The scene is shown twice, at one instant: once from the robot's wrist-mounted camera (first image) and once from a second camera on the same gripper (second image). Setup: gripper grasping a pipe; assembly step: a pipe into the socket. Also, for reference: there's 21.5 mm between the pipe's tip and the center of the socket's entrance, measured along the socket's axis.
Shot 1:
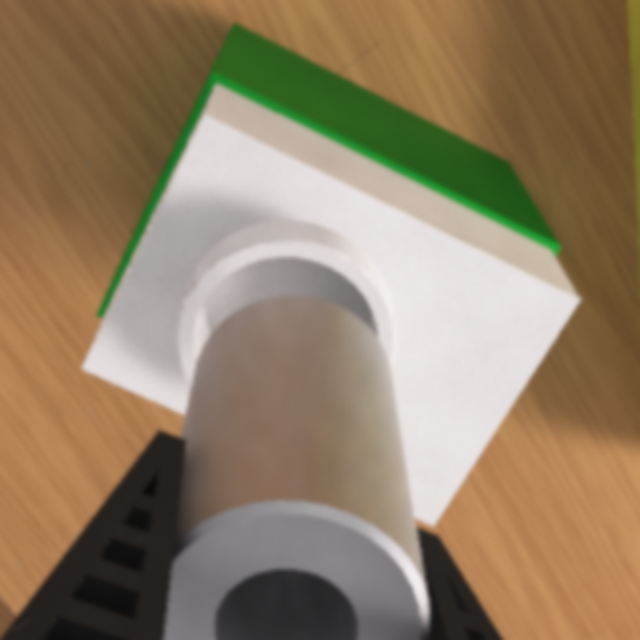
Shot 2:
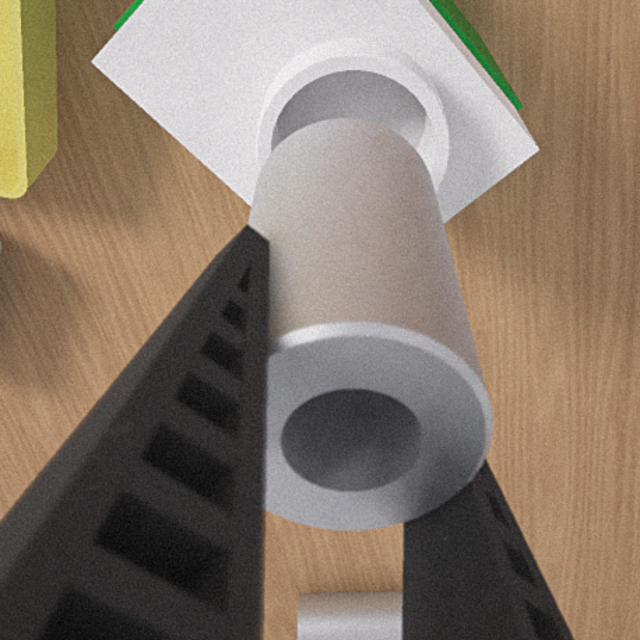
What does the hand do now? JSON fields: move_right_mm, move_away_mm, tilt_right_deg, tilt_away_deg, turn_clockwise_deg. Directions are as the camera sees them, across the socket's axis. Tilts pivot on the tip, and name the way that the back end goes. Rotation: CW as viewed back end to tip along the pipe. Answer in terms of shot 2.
{"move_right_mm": 2.1, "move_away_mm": -1.1, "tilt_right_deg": 0, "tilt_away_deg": 0, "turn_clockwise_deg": 0}
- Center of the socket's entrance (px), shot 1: (286, 343)
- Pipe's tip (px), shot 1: (293, 388)
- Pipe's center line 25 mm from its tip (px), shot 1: (290, 467)
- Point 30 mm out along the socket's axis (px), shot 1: (282, 423)
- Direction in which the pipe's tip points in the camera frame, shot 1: [0.01, -0.36, 0.93]
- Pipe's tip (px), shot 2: (344, 205)
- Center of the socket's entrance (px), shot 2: (353, 153)
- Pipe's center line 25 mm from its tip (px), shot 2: (346, 279)
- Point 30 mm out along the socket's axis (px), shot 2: (357, 222)
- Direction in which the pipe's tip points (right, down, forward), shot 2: [-0.01, -0.57, 0.82]
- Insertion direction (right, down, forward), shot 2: [-0.01, -0.57, 0.82]
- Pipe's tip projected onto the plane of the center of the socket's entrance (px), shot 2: (343, 158)
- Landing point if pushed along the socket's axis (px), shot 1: (294, 334)
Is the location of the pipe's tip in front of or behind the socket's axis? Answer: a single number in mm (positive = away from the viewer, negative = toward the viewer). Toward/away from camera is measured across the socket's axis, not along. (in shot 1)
-1.9
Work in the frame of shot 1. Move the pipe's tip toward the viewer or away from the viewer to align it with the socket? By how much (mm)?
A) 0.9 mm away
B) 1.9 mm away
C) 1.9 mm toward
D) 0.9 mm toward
B
